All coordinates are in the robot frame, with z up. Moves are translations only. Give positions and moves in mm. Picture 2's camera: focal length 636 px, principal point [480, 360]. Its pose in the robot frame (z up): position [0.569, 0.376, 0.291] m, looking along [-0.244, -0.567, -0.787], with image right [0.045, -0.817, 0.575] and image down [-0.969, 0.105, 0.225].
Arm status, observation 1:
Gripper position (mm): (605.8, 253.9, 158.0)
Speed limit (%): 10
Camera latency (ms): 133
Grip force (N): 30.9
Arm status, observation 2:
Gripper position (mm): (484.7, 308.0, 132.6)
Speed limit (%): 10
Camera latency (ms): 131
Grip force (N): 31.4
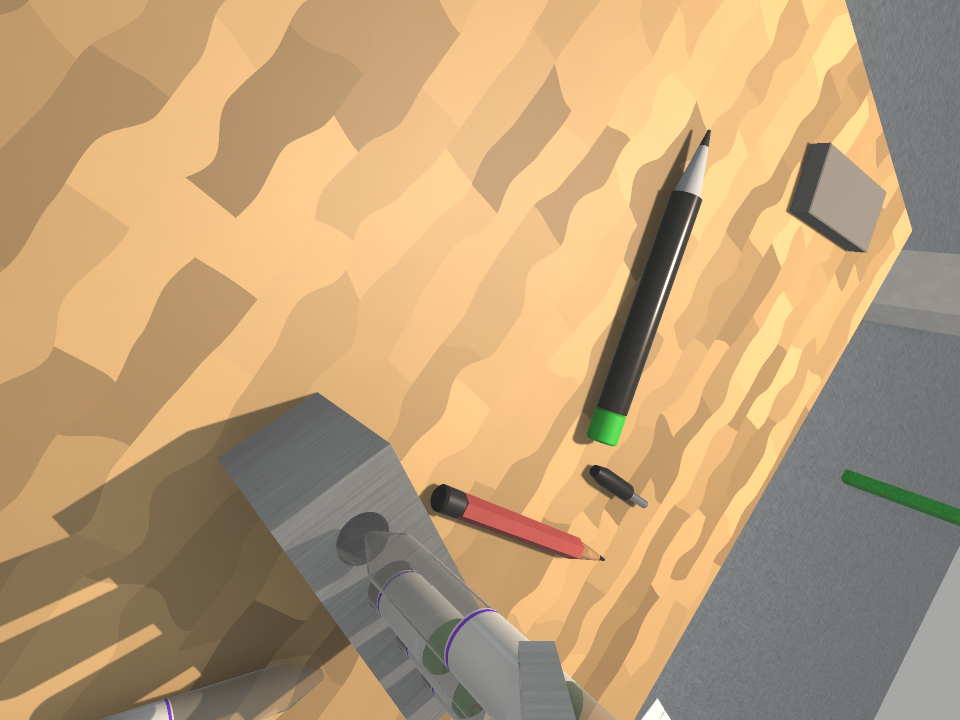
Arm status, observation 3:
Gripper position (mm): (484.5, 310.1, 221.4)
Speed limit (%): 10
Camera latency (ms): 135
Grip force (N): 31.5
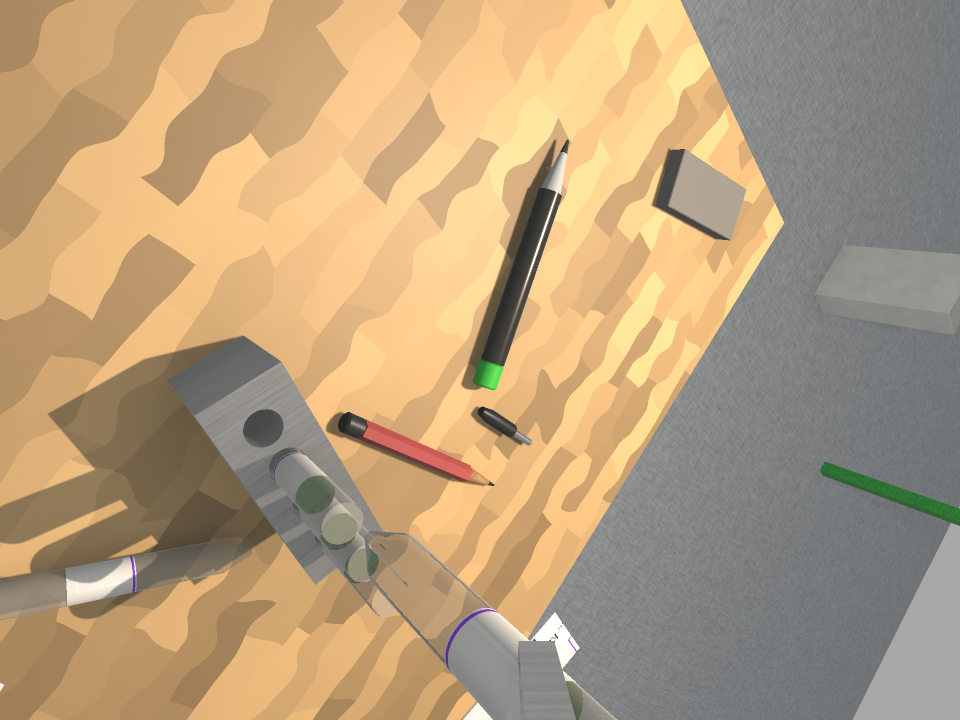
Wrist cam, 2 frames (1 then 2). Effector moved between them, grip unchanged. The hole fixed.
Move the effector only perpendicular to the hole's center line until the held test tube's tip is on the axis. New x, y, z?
(484.7, 310.1, 221.4)

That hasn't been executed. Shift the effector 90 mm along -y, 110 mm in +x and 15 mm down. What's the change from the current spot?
(110.0, -90.0, -15.0)

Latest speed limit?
10%

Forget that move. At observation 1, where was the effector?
(605.8, 253.9, 158.0)
